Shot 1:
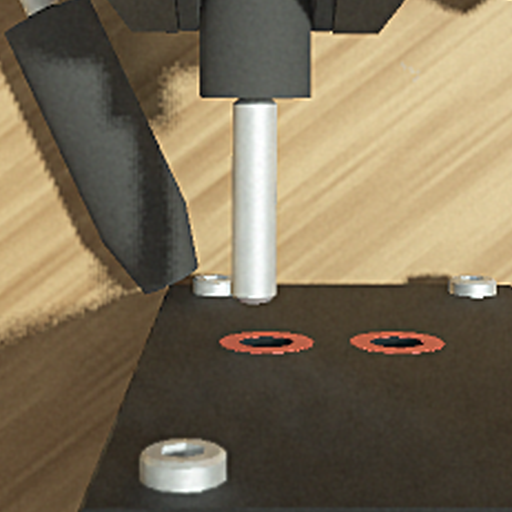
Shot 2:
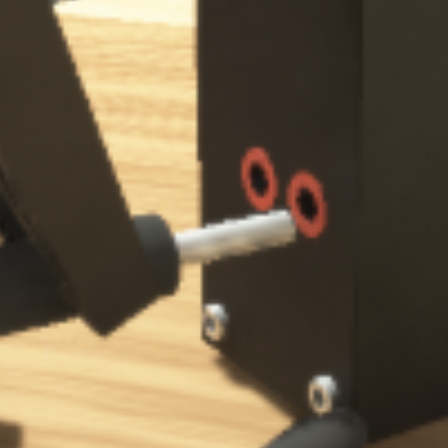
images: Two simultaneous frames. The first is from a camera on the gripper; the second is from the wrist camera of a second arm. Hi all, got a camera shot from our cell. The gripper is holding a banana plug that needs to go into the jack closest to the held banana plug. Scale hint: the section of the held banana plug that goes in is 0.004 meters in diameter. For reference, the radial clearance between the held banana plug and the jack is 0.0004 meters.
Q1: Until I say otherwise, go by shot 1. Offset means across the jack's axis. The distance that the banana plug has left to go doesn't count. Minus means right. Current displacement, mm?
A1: 1.2 mm

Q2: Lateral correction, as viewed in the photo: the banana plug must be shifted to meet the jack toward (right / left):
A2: Right

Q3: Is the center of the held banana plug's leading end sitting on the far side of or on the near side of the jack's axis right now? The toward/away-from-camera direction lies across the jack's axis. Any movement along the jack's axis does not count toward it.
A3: Far side

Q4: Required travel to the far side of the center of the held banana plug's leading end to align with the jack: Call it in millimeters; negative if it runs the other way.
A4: -1.8

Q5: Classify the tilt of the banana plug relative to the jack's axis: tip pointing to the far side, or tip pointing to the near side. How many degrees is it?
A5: 0°
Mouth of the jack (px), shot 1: x=266, y=342
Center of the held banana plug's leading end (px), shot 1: x=253, y=300
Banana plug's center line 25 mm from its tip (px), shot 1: x=255, y=19
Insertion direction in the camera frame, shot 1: [-0.01, 1.00, -0.04]
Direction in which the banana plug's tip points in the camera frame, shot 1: [-0.01, 1.00, -0.04]
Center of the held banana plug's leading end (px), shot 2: x=290, y=225
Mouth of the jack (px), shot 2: x=307, y=204
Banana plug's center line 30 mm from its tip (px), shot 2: x=64, y=276
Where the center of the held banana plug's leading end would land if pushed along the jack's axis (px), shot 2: x=312, y=220
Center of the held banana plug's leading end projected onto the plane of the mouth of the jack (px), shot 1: x=253, y=337
